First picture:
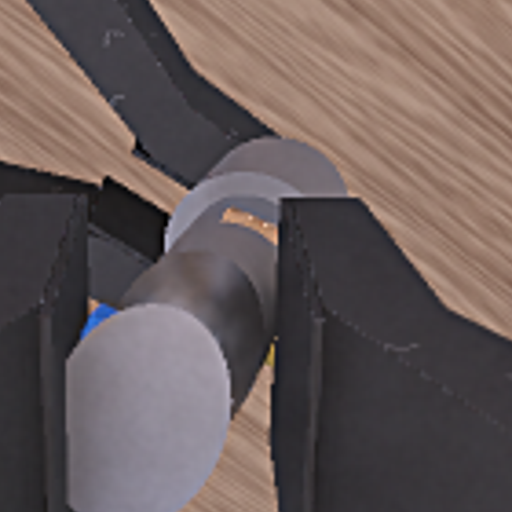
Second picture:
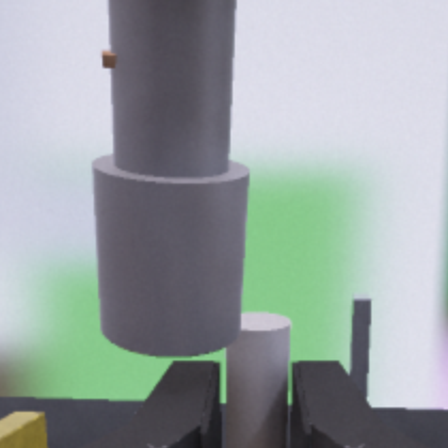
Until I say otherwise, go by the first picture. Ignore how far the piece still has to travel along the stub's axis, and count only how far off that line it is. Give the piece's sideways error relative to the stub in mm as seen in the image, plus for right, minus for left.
-4 mm
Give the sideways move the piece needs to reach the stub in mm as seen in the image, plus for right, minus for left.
+4 mm
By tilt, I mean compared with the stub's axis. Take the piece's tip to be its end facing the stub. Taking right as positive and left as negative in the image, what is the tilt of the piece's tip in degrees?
7°
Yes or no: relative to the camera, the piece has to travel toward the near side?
No
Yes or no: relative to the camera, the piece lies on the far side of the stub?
No
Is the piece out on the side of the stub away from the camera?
No
